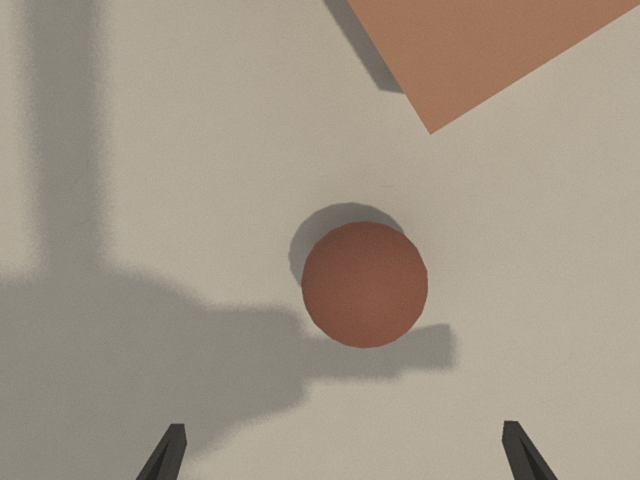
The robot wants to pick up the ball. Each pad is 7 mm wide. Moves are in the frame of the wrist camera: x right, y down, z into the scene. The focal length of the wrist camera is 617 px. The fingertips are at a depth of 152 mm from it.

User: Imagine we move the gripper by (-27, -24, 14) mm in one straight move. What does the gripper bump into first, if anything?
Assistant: The ball

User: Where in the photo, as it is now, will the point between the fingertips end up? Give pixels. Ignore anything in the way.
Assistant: (241, 325)

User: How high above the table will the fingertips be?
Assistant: 25 mm
